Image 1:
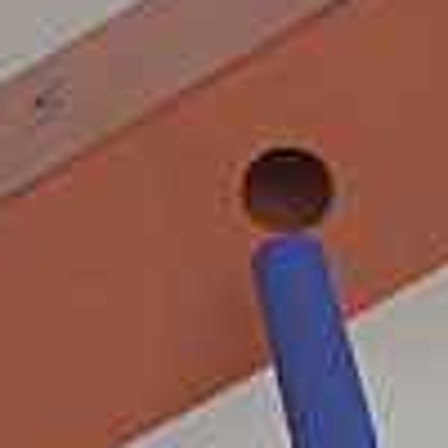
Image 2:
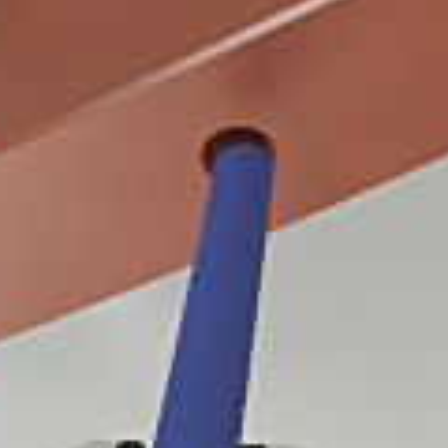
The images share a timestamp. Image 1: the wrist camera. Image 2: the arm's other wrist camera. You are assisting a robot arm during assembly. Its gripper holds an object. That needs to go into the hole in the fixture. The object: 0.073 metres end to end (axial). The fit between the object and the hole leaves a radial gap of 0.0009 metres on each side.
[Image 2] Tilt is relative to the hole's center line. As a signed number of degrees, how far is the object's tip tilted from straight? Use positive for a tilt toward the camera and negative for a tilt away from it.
-17°
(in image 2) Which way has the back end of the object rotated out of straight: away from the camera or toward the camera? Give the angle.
Toward the camera, 17°
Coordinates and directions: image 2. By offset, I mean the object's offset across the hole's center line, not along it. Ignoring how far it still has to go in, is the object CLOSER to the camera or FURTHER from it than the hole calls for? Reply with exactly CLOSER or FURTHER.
CLOSER
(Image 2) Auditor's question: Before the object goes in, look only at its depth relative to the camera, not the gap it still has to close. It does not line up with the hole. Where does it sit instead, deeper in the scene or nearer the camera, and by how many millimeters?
Nearer the camera, 3.9 mm
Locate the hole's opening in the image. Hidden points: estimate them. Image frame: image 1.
[287, 192]
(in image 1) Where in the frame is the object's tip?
[288, 261]
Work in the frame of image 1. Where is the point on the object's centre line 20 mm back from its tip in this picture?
[327, 417]
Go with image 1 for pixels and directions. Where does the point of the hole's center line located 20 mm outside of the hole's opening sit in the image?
[305, 273]
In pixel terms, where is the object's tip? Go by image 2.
[244, 171]
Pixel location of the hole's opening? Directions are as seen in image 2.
[239, 156]
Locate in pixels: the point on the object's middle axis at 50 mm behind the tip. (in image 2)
[199, 428]
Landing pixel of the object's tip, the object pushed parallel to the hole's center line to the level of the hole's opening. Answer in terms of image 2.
[243, 129]
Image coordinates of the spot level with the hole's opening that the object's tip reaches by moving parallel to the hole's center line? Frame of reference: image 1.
[282, 233]
